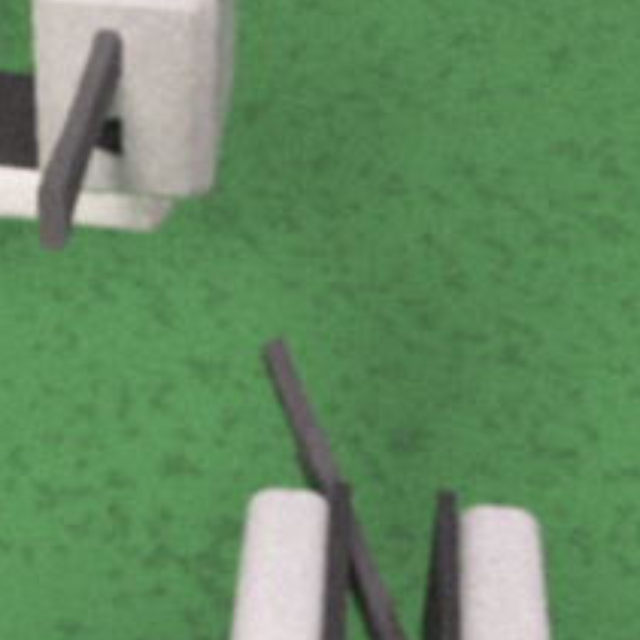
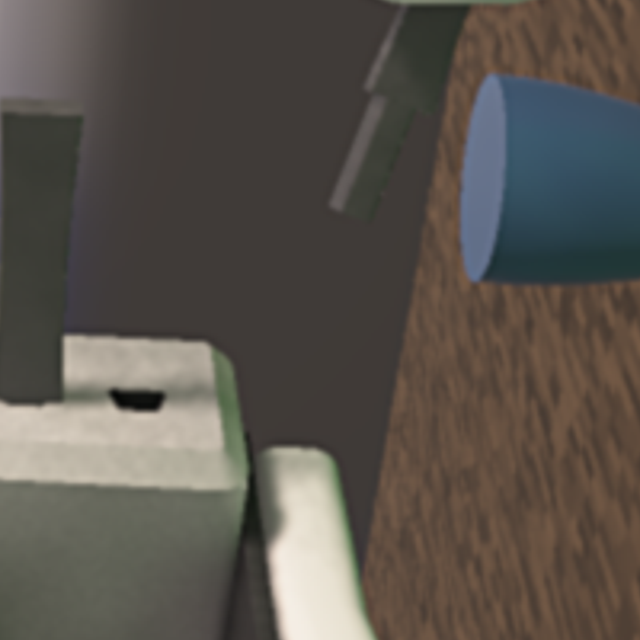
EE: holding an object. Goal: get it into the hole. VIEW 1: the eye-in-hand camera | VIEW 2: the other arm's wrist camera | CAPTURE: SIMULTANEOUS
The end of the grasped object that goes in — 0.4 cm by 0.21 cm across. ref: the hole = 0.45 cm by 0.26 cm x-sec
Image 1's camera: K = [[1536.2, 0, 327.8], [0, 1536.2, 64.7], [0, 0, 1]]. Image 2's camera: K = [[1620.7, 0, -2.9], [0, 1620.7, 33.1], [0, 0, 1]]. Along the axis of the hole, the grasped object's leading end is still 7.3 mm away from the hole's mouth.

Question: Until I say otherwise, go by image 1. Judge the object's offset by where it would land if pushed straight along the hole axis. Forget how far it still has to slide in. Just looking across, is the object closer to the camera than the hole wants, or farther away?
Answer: farther away
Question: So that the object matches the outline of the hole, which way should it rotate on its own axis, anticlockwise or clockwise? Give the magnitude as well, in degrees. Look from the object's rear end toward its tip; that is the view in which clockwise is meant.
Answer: 0°
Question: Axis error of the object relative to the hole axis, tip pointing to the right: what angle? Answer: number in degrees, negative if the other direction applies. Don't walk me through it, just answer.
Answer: -28
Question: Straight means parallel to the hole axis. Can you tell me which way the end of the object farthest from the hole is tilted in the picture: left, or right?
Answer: Right
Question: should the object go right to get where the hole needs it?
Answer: no
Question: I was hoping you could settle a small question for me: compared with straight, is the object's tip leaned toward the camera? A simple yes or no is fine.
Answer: Yes
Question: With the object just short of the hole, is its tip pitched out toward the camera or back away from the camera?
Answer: Out toward the camera
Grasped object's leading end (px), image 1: (270,347)
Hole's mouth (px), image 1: (109,136)
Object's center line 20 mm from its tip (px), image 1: (342,527)
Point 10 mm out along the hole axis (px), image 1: (90,193)
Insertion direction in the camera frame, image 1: [0.05, -0.50, 0.86]
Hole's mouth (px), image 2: (137,400)
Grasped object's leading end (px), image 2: (352,216)
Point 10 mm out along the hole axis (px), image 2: (147,298)
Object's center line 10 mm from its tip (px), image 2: (394,110)
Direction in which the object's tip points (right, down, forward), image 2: [-0.37, 0.93, 0.01]
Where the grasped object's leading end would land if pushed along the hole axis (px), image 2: (341,284)
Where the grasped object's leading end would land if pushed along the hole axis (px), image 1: (276,301)
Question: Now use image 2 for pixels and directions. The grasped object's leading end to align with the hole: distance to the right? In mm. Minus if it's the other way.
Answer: -16
